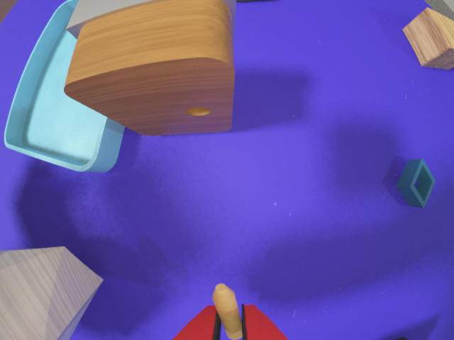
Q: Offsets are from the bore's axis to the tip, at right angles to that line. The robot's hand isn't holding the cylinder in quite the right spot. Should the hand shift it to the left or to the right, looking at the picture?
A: It should shift it to the left.
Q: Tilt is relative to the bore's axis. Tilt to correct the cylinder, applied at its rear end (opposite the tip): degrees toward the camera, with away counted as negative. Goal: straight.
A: 17.9°
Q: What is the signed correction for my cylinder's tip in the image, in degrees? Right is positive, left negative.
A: 9.7°
